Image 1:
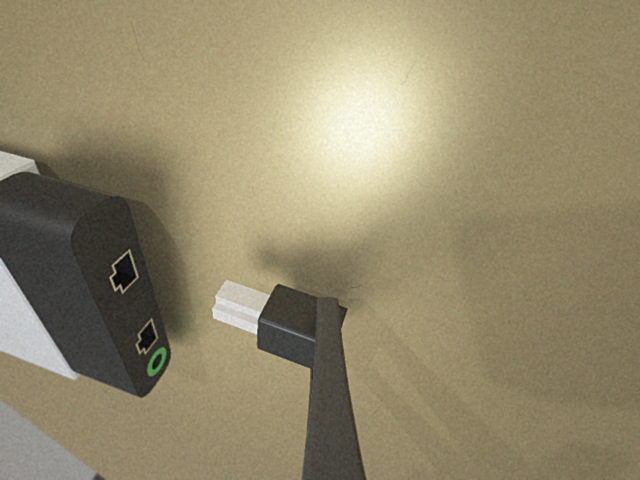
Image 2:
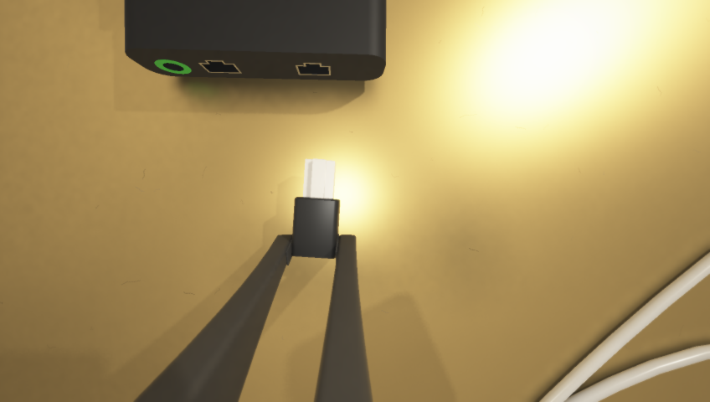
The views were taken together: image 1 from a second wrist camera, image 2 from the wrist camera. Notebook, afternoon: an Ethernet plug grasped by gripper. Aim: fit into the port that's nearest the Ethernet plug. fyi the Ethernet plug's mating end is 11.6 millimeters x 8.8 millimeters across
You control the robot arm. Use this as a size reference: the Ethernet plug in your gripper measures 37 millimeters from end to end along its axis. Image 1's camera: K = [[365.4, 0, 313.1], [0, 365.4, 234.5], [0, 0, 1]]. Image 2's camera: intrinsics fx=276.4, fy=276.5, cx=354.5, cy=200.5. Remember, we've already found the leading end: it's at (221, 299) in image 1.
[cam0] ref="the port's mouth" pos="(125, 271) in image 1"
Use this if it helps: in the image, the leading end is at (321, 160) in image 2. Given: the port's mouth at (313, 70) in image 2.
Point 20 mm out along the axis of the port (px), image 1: (178, 288)
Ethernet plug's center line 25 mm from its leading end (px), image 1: (297, 326)
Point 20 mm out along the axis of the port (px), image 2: (313, 120)
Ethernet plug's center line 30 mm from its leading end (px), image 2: (316, 235)
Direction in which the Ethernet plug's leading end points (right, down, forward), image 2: [0.06, -1.00, -0.02]
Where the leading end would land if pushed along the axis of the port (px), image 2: (321, 69)
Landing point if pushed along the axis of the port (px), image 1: (121, 267)

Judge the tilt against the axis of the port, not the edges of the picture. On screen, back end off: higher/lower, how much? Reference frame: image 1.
Lower, 2°

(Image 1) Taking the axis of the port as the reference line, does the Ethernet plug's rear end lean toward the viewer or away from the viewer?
Away

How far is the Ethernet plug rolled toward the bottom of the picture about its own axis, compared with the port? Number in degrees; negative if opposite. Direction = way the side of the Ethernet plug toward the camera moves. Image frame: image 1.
3

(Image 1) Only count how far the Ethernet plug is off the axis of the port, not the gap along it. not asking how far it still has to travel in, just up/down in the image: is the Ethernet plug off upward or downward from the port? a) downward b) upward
b

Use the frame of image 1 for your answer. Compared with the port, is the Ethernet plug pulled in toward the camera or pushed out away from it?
Pulled in
